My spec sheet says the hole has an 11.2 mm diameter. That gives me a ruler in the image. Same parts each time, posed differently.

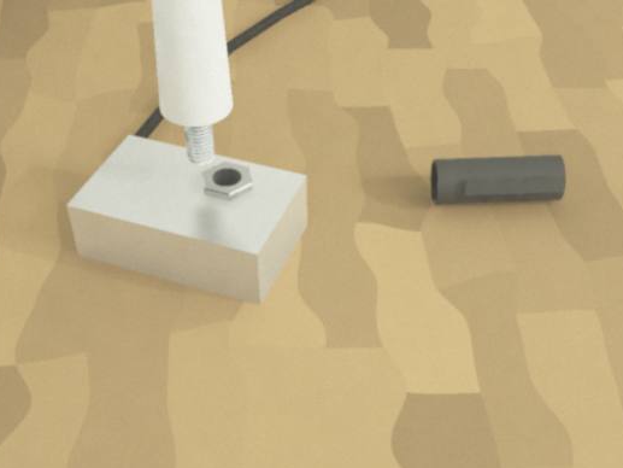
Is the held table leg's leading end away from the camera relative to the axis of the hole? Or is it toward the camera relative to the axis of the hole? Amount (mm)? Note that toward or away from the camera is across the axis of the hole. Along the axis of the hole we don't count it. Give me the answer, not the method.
toward, 0.1 mm
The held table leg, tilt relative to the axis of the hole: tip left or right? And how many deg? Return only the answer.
left, 1°
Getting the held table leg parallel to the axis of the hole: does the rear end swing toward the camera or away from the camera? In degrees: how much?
away, 1°
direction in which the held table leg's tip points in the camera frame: [0.01, 0.71, 0.71]
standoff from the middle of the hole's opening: 10.0 mm

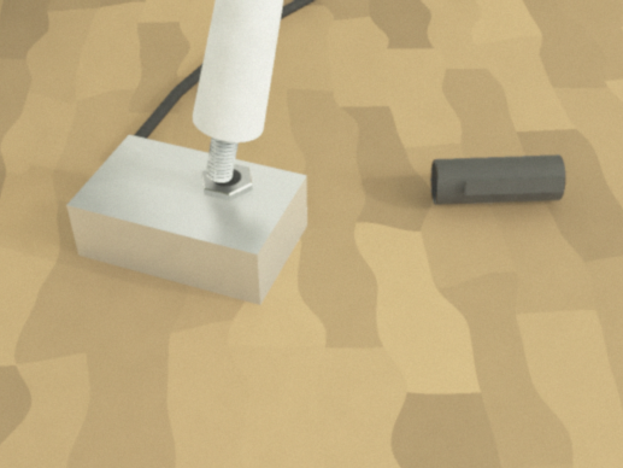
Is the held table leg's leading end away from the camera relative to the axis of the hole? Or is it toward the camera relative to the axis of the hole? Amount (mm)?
toward, 2.6 mm
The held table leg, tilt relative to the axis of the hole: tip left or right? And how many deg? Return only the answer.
left, 13°
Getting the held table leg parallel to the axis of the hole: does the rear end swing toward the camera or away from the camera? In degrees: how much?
toward, 3°
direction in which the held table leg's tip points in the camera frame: [-0.20, 0.75, 0.63]
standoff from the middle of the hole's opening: 3.2 mm

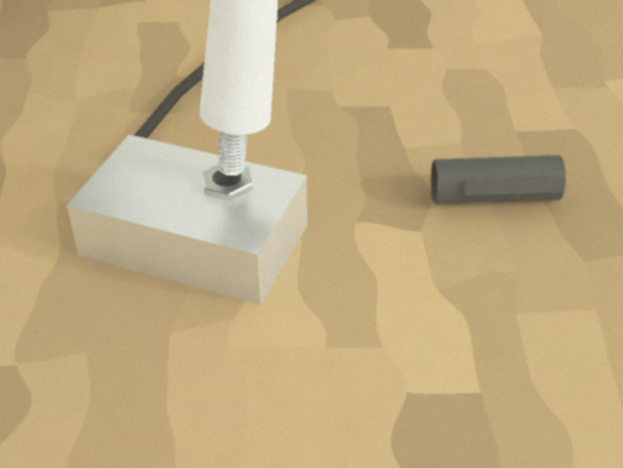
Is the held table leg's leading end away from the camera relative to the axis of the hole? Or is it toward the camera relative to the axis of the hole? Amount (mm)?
away, 1.0 mm
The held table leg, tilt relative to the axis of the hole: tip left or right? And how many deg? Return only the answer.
left, 8°
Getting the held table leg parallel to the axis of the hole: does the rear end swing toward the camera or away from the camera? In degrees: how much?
toward, 3°
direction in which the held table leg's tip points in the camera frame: [-0.11, 0.75, 0.65]
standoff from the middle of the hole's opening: 3.3 mm

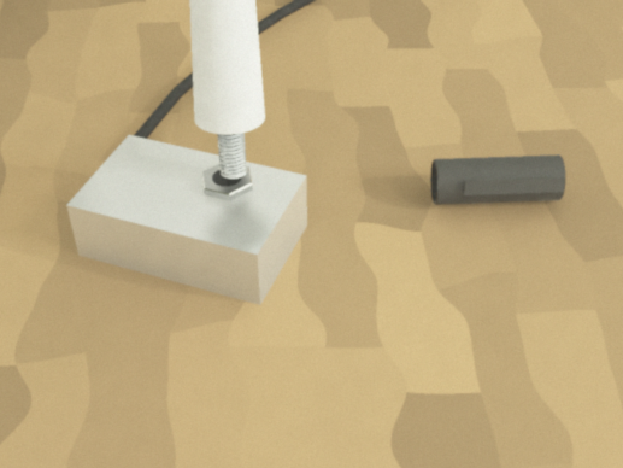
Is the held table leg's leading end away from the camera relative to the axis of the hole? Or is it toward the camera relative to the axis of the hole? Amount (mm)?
away, 0.5 mm
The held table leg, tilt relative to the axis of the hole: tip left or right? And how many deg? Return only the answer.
left, 1°
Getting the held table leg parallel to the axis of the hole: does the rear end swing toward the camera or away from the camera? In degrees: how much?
toward, 7°
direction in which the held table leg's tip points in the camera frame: [0.01, 0.79, 0.61]
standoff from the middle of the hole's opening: 1.6 mm

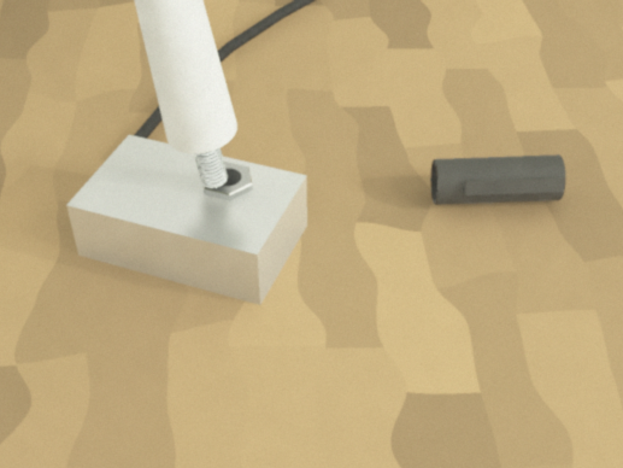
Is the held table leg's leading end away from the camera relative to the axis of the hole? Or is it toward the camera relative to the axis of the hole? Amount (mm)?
toward, 1.9 mm
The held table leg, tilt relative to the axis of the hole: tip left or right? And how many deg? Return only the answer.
right, 7°
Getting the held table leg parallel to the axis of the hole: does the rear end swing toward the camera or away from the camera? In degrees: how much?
away, 1°
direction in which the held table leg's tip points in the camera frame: [0.13, 0.68, 0.72]
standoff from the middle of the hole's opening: 0.7 mm
